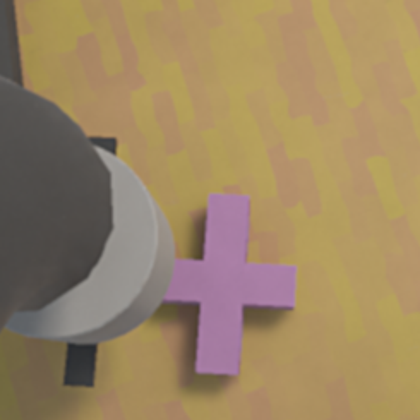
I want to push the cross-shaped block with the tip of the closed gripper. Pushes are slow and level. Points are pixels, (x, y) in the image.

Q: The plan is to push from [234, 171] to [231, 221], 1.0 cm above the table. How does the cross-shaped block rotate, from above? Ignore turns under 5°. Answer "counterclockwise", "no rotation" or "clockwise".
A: no rotation
